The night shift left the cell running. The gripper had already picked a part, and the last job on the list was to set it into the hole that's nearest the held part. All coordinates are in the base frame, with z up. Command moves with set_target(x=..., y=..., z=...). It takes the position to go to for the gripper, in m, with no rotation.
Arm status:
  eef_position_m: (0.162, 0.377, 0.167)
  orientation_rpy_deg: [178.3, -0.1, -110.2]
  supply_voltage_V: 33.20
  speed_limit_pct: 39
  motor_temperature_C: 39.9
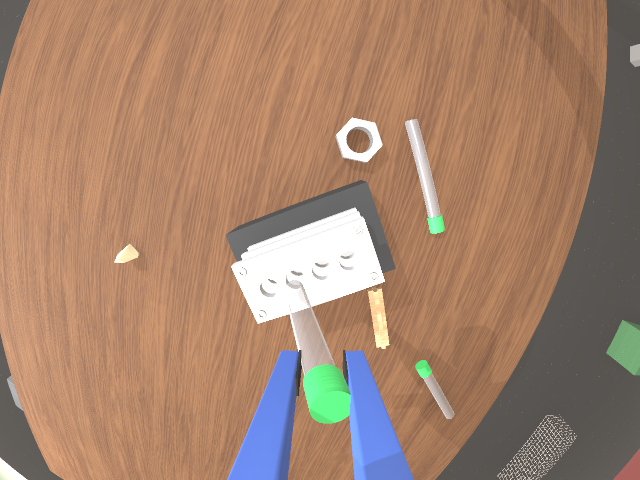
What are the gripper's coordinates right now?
(0.162, 0.377, 0.167)
